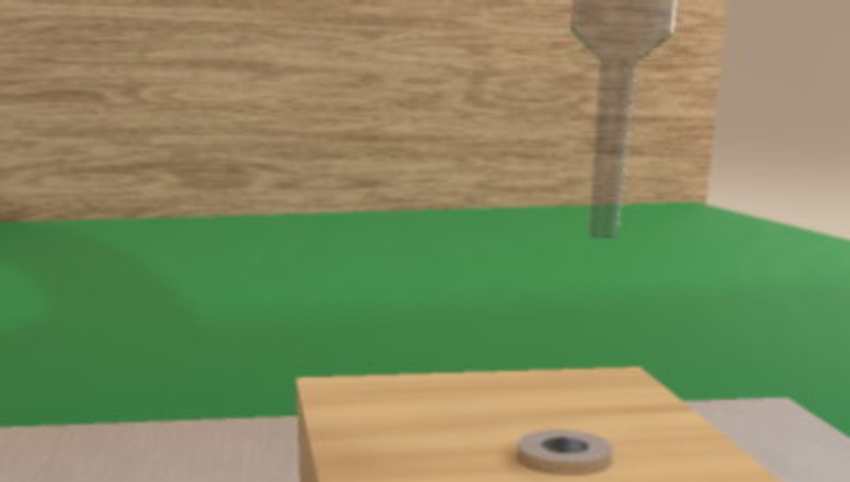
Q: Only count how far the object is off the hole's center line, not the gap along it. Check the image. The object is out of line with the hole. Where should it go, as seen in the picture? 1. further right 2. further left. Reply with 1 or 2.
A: 2
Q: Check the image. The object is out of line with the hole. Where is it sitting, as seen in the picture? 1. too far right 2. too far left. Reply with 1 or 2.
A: 1
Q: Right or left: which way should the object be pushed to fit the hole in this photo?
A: It should be pushed to the left.
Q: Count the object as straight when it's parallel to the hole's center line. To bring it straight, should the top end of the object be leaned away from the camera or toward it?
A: Lean it 7 degrees toward the camera.
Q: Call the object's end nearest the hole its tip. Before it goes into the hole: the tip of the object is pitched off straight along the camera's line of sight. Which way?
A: Toward the lens
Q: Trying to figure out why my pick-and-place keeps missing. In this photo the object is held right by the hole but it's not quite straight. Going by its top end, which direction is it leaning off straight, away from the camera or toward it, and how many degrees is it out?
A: Away from the camera, 7°
